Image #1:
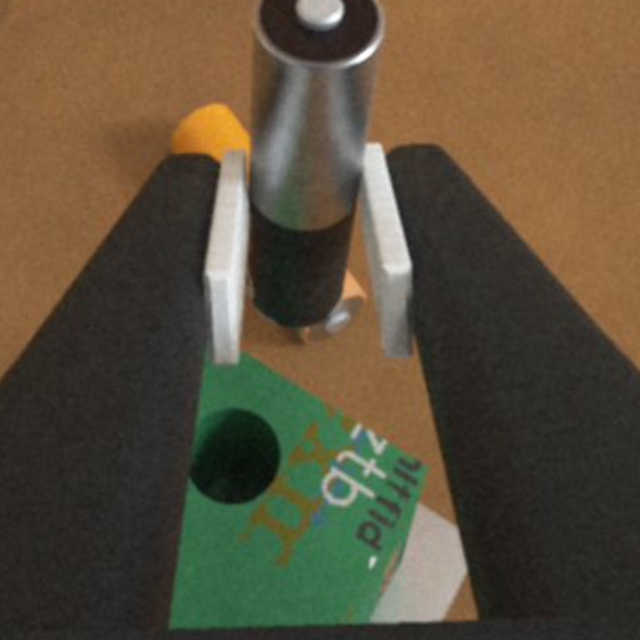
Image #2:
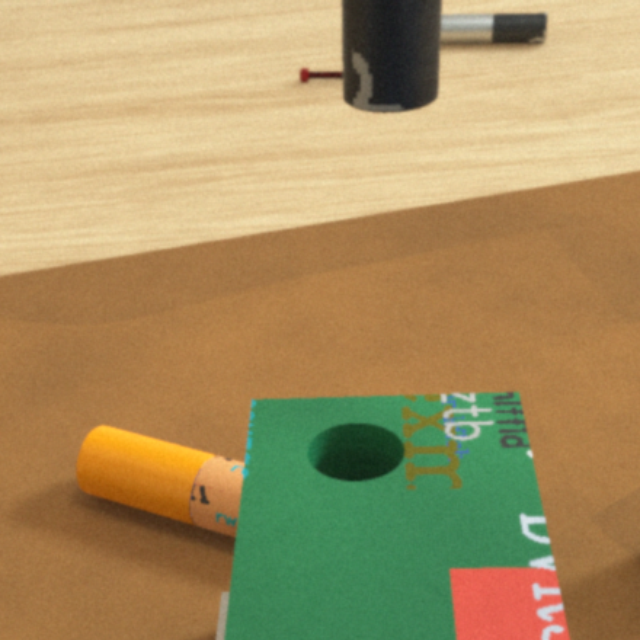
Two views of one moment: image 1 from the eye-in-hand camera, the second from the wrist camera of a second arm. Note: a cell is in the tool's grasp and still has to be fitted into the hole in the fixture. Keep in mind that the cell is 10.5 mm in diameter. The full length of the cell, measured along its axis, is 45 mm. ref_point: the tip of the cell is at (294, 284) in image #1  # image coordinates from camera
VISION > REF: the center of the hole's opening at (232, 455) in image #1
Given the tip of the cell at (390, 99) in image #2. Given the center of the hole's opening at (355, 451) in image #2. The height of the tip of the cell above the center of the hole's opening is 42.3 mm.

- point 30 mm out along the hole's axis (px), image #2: (351, 236)
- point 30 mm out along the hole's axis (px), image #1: (223, 365)
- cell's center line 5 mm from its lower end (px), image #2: (391, 51)
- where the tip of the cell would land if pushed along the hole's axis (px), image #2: (389, 416)
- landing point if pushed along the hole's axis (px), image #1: (293, 425)
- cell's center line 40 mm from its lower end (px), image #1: (316, 47)
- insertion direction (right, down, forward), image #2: [0.07, 0.76, 0.65]
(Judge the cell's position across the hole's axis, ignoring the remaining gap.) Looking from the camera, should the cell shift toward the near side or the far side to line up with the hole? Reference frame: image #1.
Near side
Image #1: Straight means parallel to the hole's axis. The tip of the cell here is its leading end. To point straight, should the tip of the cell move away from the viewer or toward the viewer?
away
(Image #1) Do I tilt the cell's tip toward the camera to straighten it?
No.
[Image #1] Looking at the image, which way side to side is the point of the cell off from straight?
Left
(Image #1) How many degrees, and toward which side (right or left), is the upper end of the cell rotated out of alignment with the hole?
2.5° to the right
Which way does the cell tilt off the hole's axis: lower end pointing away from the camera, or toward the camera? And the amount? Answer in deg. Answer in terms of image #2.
toward, 3.3°
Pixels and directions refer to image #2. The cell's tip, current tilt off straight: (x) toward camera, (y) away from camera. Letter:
x
